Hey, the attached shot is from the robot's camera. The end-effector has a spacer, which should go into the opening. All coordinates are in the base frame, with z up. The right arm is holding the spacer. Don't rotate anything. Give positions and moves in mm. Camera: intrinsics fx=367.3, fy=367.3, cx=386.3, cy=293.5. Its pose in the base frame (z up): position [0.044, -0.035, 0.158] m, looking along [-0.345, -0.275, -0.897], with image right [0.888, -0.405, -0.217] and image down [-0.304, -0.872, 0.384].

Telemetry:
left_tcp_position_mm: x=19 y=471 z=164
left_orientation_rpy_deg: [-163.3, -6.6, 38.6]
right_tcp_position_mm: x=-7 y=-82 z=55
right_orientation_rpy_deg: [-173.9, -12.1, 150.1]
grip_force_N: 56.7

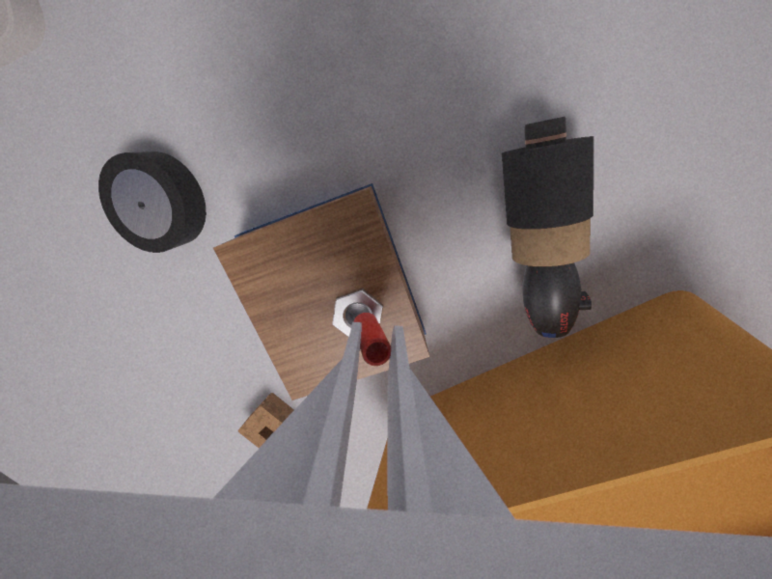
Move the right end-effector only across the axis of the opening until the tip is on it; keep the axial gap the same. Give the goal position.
x=-10 y=-80 z=56
